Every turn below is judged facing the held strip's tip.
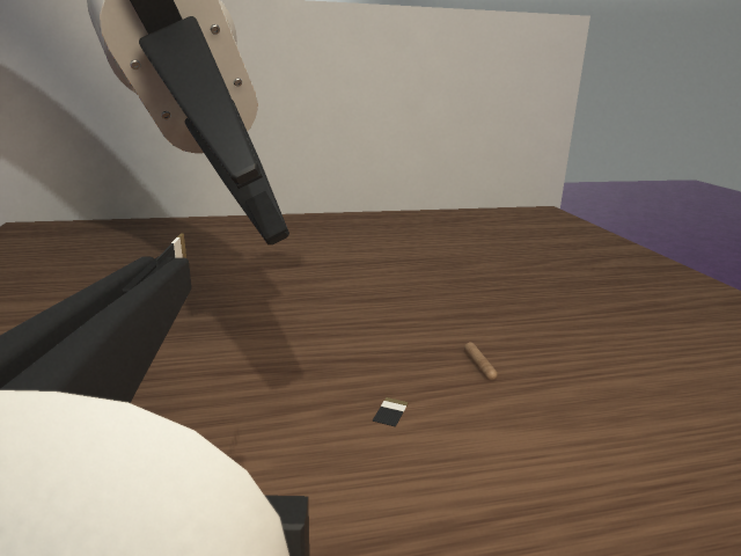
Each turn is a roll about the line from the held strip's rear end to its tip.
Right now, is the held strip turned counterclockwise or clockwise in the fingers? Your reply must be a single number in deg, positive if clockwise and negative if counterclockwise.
0
